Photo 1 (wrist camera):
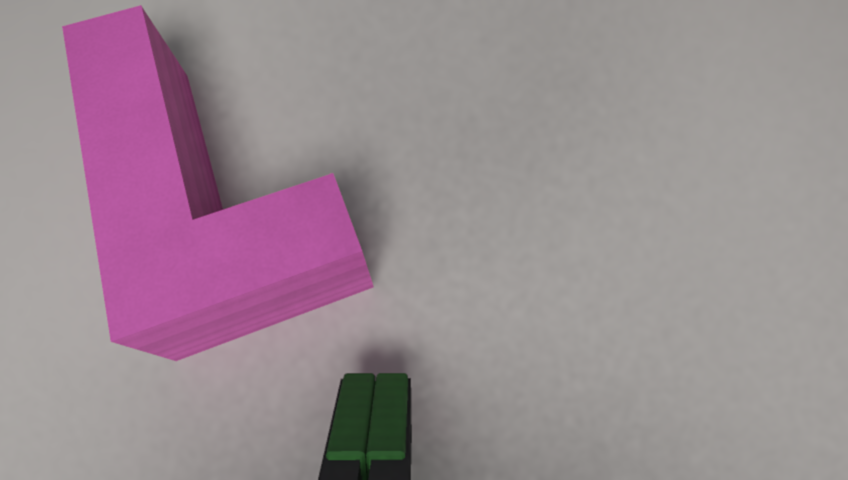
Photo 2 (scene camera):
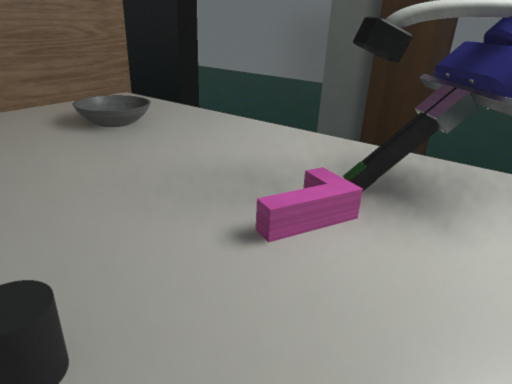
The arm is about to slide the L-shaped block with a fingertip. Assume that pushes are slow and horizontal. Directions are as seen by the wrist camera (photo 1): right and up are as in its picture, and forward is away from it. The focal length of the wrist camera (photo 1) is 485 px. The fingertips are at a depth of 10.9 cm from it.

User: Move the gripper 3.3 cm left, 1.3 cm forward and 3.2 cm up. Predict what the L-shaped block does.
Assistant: It slides along with almost no turn.

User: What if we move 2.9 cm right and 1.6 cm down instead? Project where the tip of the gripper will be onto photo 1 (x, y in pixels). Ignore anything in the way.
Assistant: [507, 477]

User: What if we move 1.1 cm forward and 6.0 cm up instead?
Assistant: [382, 148]

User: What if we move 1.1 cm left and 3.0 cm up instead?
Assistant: [327, 272]
